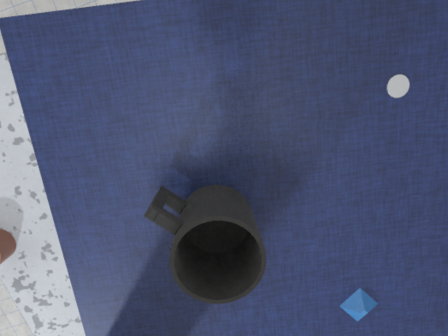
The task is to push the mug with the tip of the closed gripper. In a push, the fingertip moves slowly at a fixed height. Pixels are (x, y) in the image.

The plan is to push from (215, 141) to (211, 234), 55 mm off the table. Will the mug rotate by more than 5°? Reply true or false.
false
